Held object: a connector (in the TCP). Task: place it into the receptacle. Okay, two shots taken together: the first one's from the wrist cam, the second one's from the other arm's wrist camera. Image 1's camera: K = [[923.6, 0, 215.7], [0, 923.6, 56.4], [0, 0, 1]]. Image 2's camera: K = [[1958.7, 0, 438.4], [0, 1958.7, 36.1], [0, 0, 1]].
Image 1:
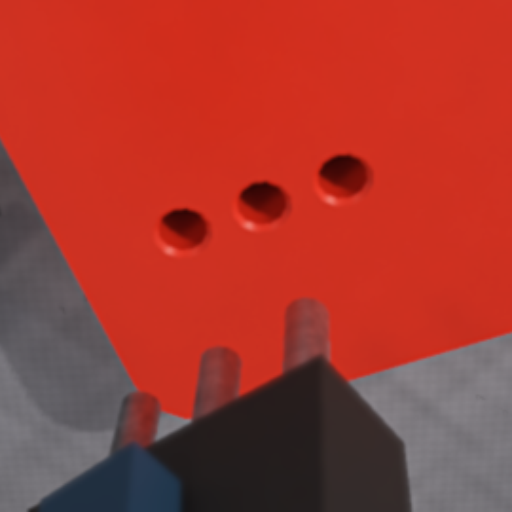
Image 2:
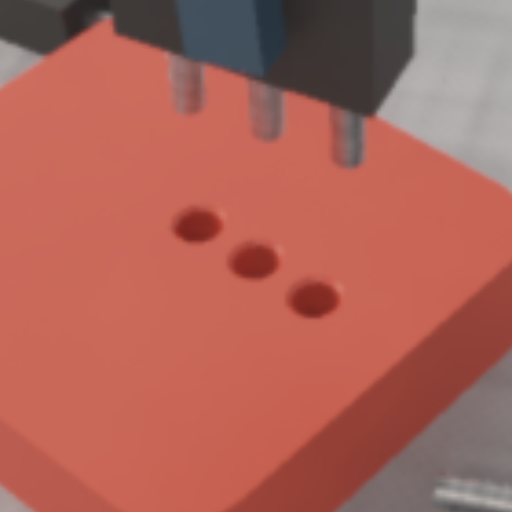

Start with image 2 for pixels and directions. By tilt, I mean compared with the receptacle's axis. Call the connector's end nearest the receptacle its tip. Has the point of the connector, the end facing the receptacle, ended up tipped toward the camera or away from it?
Away from it

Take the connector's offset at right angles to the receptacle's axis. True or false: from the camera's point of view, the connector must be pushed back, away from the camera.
True

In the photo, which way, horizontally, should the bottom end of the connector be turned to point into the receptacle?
Right

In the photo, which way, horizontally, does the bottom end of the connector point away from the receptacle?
Left

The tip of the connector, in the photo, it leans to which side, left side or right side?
left

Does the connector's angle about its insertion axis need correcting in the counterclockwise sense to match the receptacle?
No.

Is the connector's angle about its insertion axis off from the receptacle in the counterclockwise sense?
Yes.

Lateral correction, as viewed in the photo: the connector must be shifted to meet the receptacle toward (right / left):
Left

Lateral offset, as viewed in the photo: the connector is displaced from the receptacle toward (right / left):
Right

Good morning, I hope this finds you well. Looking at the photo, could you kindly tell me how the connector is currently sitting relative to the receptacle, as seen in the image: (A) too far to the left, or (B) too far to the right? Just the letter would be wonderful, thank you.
B
